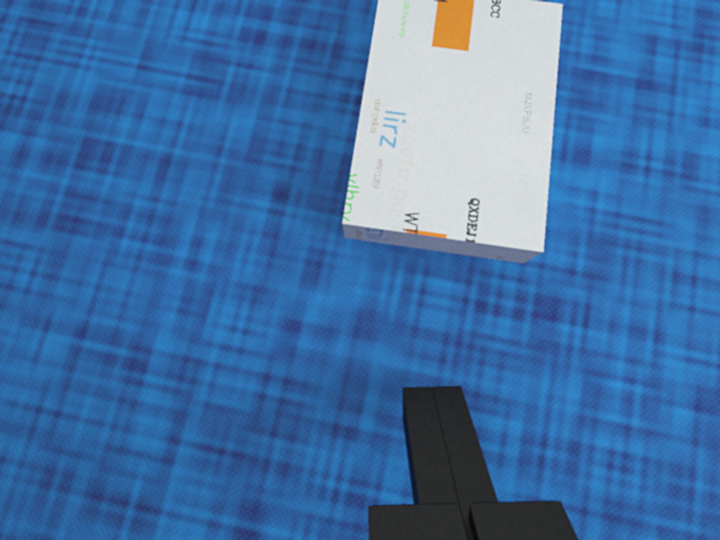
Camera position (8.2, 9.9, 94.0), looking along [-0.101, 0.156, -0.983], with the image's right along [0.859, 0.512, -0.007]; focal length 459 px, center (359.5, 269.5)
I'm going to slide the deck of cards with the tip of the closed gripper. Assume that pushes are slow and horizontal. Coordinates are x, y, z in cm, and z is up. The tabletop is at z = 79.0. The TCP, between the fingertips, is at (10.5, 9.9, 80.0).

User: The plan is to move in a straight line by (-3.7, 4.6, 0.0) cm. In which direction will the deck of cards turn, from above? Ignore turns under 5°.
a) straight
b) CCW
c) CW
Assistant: c

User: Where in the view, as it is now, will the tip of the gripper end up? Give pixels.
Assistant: (397, 208)

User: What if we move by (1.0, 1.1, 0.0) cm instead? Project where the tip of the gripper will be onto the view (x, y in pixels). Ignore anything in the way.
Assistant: (478, 383)

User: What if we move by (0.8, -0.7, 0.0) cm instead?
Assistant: (444, 432)
